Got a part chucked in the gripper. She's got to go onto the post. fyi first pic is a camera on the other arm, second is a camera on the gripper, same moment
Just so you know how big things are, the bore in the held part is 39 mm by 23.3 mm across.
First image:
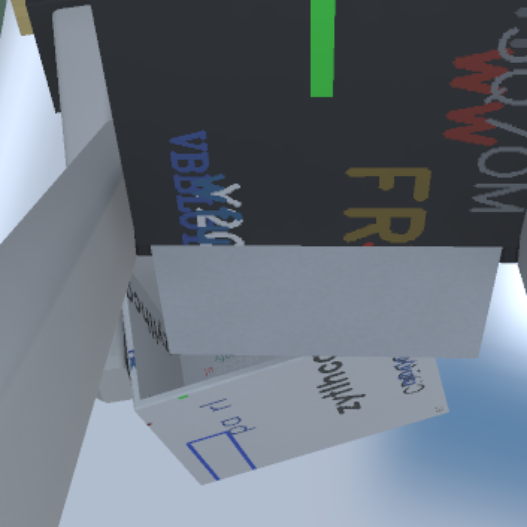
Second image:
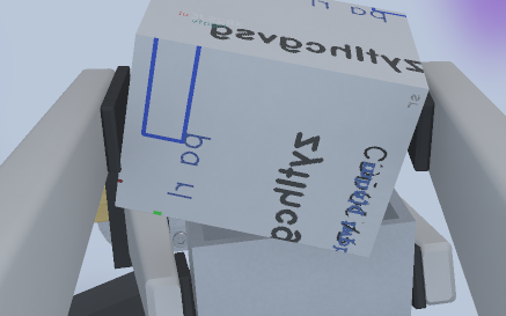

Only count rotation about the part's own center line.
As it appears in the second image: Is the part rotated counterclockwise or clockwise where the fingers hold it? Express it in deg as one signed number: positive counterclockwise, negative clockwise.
-3

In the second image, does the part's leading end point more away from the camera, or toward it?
Away

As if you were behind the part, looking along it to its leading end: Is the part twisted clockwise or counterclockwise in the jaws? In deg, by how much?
Clockwise, 3 degrees

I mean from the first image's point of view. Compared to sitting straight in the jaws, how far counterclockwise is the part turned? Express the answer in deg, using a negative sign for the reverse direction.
3
